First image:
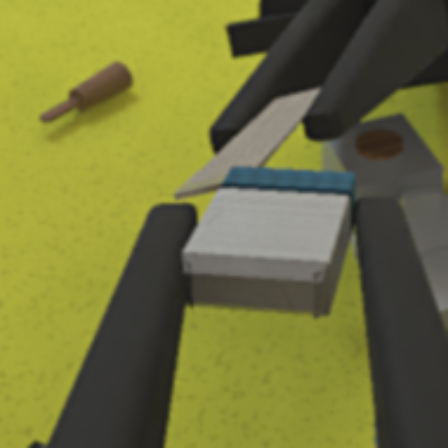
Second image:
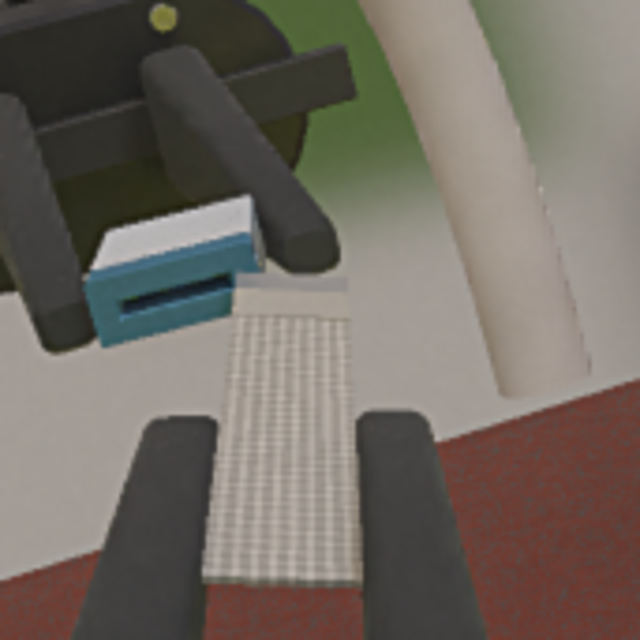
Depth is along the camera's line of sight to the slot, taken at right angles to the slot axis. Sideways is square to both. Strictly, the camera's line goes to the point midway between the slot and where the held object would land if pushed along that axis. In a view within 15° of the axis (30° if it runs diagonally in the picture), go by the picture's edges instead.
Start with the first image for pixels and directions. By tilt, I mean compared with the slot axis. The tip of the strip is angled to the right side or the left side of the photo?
It is angled to the left side.
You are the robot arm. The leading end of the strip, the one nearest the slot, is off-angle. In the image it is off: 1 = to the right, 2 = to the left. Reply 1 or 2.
2
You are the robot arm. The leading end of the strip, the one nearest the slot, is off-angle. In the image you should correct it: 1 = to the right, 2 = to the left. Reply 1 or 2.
1
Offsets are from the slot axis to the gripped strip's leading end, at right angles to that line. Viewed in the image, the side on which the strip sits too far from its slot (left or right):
Left
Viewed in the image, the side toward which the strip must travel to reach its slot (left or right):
Right
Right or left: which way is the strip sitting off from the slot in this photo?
left
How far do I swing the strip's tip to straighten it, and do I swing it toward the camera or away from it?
5.0°, away from the camera
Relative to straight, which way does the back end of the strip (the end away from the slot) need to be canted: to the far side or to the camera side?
Camera side
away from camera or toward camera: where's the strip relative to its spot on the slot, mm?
away from camera, 5.9 mm
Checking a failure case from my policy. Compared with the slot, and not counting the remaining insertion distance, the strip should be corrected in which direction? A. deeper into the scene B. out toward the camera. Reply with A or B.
B
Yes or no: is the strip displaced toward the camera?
No
